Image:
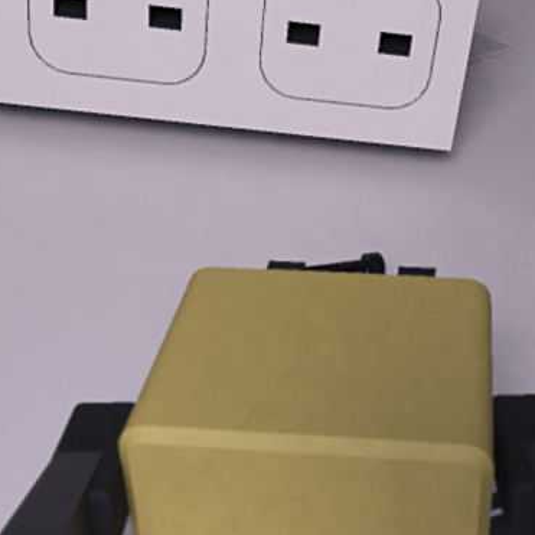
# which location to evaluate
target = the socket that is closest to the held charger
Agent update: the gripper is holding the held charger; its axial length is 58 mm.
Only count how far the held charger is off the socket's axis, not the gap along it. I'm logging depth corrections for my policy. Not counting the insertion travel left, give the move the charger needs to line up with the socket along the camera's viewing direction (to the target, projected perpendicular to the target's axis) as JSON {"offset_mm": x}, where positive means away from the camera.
{"offset_mm": -9}
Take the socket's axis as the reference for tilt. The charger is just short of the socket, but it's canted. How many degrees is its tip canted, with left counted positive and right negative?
-7°
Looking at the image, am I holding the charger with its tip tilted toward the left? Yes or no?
No
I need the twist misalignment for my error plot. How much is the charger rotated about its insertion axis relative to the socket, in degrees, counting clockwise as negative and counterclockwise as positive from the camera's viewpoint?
8°
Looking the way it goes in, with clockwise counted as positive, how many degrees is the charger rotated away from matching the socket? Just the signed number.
-8
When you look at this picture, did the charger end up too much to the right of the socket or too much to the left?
left
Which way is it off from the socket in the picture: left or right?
Left
